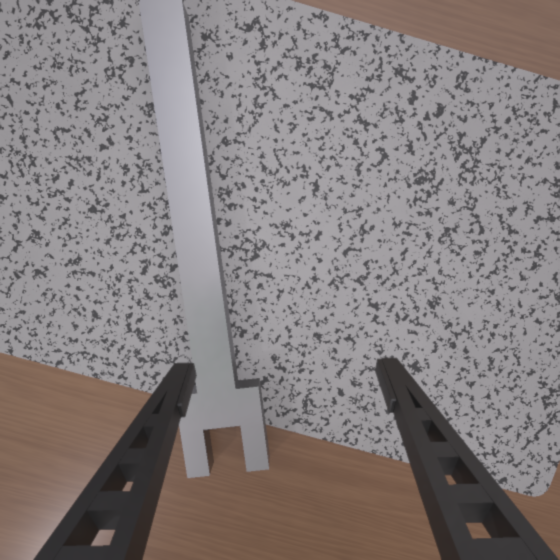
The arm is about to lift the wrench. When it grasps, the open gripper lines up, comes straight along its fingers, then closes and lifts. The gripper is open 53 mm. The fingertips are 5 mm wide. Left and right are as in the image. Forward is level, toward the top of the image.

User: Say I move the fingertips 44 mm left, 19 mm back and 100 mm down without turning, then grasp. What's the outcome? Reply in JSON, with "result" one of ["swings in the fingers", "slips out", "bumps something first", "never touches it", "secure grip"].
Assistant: {"result": "swings in the fingers"}

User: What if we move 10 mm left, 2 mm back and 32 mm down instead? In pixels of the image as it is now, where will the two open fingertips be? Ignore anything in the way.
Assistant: [190, 344] and [326, 341]

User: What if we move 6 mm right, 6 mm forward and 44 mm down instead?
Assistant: [236, 317] and [362, 314]
